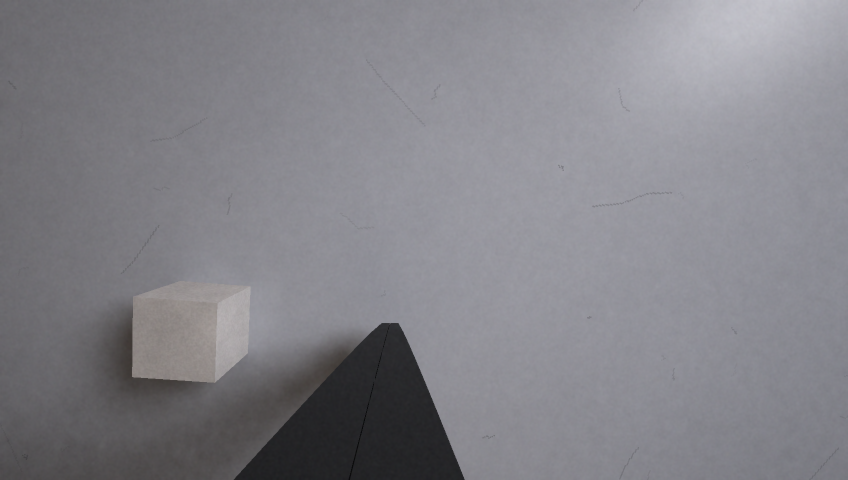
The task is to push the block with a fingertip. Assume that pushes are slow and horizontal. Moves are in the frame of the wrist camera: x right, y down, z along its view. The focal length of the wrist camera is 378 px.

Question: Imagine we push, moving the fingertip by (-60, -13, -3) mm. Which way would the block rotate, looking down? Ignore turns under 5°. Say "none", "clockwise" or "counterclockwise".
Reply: counterclockwise

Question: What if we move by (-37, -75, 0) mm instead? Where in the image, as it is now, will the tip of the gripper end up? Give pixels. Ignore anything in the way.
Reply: (293, 143)

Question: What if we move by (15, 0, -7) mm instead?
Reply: (429, 346)

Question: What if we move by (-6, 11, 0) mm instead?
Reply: (373, 370)
